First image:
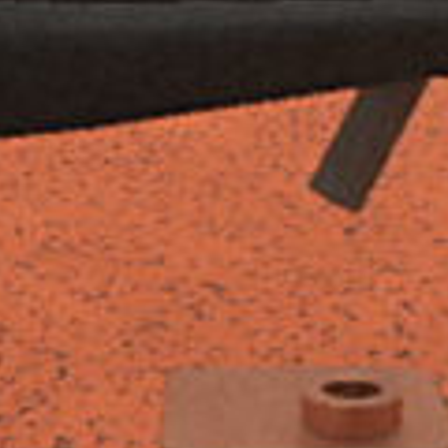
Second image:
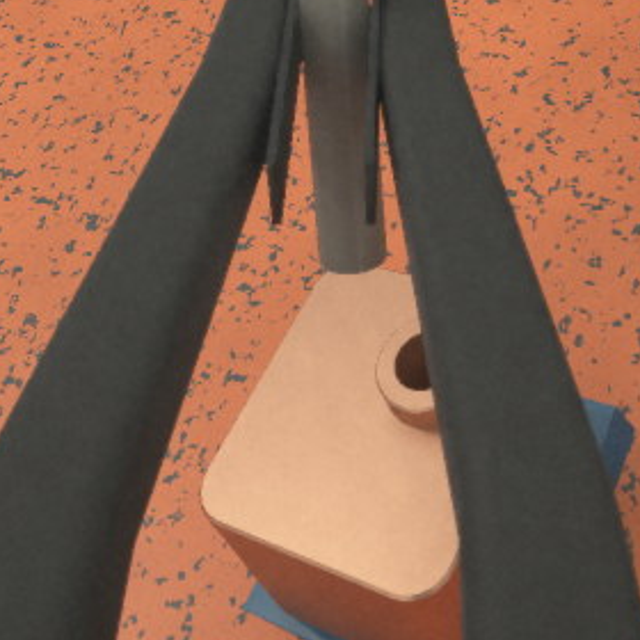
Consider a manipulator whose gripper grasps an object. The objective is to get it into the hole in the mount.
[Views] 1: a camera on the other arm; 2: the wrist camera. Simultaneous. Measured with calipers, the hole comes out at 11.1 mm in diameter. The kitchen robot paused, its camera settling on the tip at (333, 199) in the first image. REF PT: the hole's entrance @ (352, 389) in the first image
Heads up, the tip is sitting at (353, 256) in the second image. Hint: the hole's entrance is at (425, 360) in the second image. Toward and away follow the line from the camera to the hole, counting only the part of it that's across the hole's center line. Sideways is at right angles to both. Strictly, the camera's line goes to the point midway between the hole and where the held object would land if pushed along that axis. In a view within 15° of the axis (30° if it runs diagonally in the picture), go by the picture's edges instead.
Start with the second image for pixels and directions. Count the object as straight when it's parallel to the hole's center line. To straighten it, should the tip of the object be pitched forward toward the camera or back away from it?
The tip should be pitched back away from the camera.

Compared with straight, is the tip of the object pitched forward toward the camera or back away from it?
The tip is pitched forward toward the camera.
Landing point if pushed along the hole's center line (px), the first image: (329, 392)

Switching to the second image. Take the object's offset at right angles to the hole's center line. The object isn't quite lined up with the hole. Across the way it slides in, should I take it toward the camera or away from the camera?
away

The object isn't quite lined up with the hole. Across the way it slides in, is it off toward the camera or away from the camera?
toward

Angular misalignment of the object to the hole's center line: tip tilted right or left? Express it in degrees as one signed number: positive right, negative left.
-21

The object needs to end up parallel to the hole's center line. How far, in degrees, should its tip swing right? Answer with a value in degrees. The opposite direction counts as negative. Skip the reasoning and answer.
21
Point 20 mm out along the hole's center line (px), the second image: (387, 289)
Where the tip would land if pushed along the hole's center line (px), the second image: (422, 385)
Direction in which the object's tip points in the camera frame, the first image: [-0.47, 0.87, 0.16]
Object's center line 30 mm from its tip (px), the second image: (338, 66)
